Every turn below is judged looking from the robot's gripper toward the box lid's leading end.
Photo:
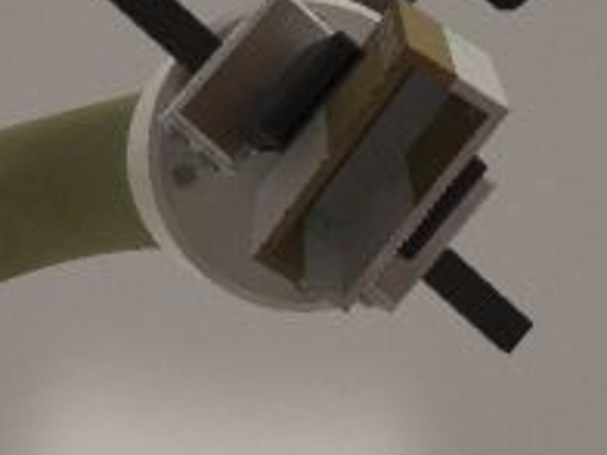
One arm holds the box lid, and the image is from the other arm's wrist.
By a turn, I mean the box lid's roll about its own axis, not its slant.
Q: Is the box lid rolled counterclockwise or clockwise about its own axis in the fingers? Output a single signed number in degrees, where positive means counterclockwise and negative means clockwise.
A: -9
